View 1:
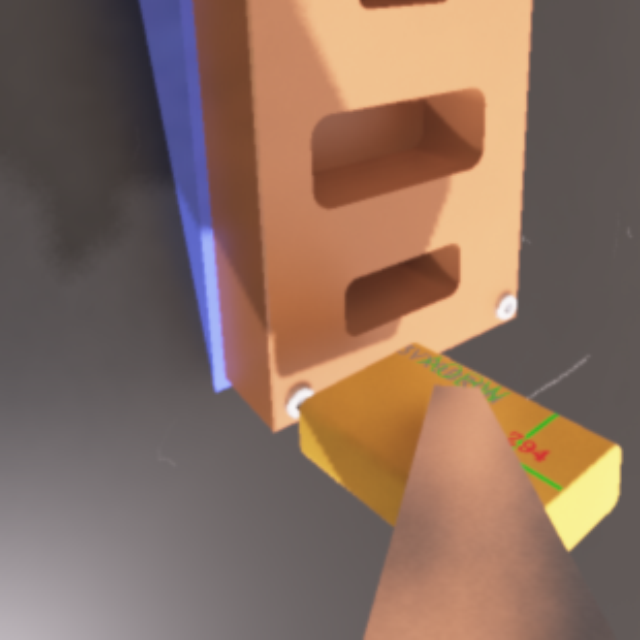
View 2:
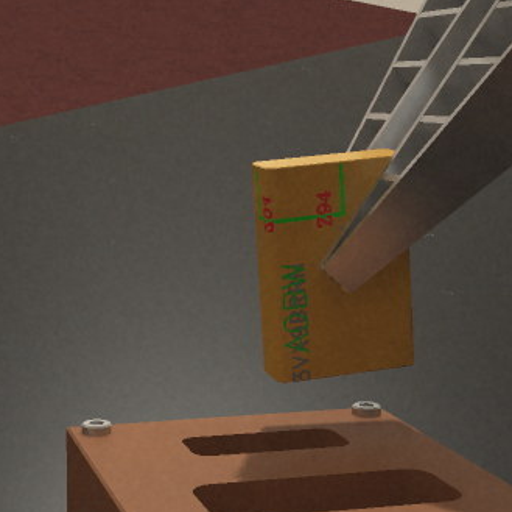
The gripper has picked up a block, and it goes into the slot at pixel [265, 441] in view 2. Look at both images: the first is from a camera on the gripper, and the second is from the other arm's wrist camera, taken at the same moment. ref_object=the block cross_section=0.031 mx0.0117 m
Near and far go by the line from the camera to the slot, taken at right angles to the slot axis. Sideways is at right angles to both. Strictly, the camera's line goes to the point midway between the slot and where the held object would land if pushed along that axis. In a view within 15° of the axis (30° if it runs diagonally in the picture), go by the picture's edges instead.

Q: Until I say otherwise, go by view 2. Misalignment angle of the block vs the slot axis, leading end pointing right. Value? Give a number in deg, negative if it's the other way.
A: 3

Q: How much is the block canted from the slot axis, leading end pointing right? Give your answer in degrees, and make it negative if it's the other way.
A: 3

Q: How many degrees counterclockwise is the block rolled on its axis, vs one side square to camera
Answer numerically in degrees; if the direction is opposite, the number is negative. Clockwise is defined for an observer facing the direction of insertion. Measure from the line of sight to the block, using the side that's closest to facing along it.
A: 21

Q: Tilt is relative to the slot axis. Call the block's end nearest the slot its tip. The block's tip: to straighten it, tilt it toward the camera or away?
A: Toward, by 5°.

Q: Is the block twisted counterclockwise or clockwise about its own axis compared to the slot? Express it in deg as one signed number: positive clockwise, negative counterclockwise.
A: 1

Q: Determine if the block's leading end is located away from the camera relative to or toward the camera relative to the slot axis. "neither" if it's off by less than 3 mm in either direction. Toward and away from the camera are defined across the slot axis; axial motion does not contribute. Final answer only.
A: away

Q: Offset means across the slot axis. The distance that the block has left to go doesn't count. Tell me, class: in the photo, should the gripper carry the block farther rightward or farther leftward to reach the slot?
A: It should carry it farther leftward.
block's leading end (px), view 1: [363, 394]
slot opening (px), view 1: [406, 288]
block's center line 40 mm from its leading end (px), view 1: [535, 504]
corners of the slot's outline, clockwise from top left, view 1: [344, 282], [461, 240], [459, 292], [345, 340]
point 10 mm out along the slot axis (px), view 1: [437, 306]
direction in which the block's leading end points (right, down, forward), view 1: [-0.66, -0.15, 0.73]
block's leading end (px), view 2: [338, 367]
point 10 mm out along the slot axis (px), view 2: [265, 393]
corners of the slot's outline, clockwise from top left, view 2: [178, 438], [329, 427], [354, 445], [196, 457]
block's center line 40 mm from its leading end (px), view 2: [329, 182]
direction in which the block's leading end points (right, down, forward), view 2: [0.07, 0.99, 0.14]
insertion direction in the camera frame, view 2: [0.01, 1.00, 0.07]
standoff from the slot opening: 11.7 mm
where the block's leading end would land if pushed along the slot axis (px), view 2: [338, 420]
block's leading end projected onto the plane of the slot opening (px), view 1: [330, 366]

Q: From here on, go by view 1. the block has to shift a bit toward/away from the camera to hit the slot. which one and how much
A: away, 6.2 mm

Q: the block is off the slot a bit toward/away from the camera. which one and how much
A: toward, 6.2 mm
